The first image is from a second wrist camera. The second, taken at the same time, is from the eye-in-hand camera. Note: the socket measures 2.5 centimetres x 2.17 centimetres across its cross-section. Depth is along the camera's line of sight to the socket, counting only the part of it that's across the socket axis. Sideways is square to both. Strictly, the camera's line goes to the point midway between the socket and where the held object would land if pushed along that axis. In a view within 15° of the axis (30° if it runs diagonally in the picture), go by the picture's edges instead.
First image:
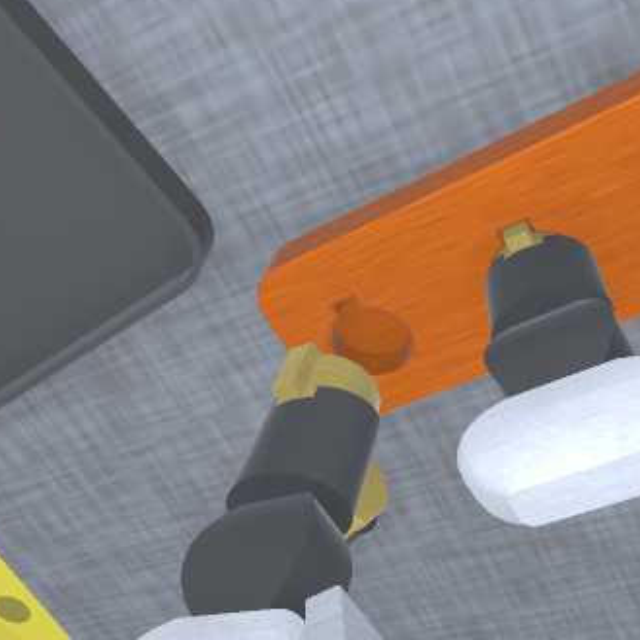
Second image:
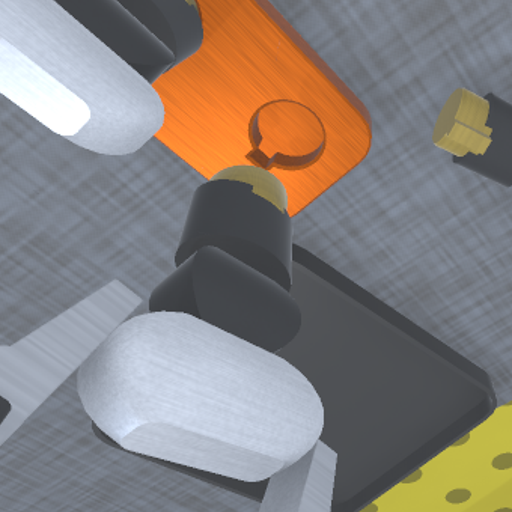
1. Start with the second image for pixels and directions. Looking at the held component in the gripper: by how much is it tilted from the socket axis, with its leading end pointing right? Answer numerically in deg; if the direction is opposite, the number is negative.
-9.2
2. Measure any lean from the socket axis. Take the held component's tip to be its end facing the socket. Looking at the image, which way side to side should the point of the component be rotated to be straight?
Right
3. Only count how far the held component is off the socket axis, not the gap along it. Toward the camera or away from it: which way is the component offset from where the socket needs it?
Away
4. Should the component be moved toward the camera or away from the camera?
toward the camera
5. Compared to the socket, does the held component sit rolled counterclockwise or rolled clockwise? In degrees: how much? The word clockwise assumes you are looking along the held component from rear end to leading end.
0.0 degrees
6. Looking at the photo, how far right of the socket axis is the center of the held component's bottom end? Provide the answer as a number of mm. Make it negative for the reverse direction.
-3.2
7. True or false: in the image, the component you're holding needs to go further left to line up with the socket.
False
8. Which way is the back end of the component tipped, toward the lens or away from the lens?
Away from the lens
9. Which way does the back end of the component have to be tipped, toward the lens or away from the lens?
Toward the lens
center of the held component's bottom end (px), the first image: (335, 388)
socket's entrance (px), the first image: (370, 344)
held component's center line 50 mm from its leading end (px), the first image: (246, 616)
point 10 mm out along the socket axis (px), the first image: (367, 369)
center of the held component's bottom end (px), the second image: (247, 195)
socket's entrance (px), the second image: (287, 136)
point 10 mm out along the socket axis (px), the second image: (282, 148)
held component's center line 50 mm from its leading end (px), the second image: (226, 340)
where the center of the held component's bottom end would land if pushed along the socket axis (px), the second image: (266, 156)
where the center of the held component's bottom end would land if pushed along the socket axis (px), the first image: (350, 315)
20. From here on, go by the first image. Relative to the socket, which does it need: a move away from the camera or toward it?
away
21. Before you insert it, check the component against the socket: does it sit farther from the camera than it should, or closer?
Closer
